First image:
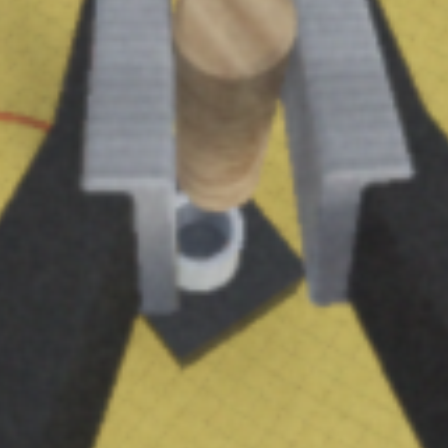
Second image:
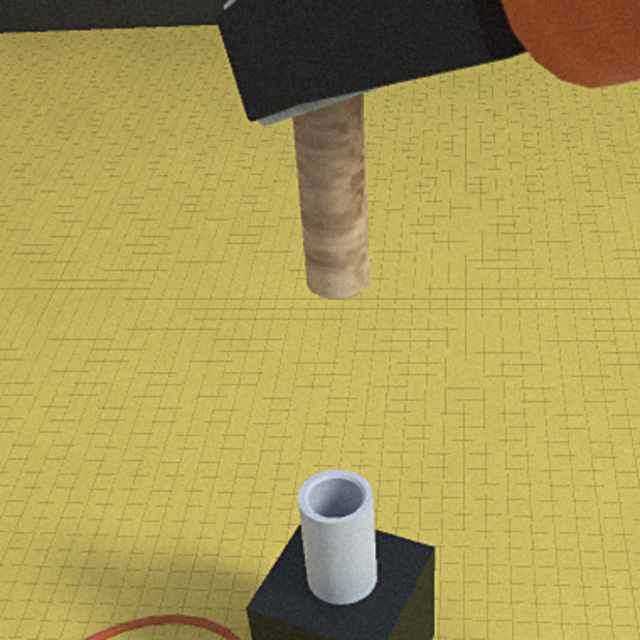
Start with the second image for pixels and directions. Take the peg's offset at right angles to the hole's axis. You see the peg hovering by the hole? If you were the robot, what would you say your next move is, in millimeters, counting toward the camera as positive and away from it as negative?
-3.1 mm
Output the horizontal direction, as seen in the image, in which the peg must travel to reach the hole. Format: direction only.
left
